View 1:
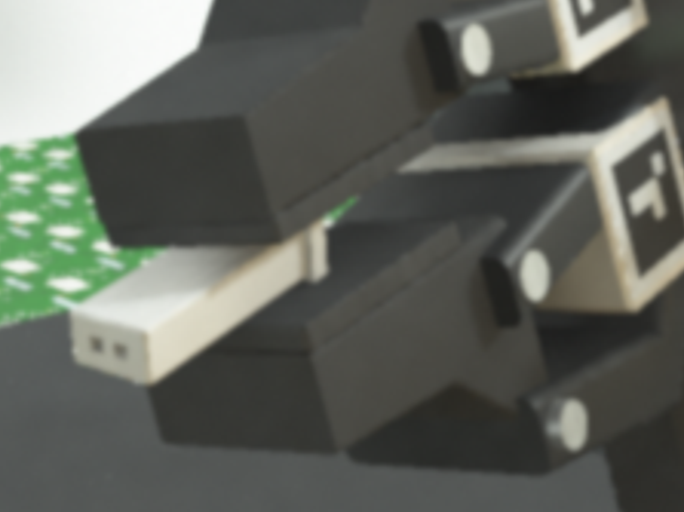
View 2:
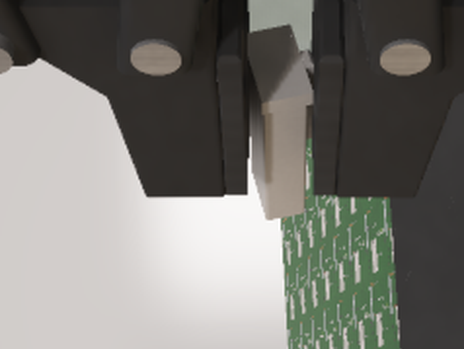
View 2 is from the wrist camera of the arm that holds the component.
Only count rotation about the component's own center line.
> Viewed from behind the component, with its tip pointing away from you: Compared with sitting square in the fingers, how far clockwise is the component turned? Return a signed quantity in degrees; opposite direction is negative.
-14.4
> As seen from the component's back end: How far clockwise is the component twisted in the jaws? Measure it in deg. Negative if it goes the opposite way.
-14.4
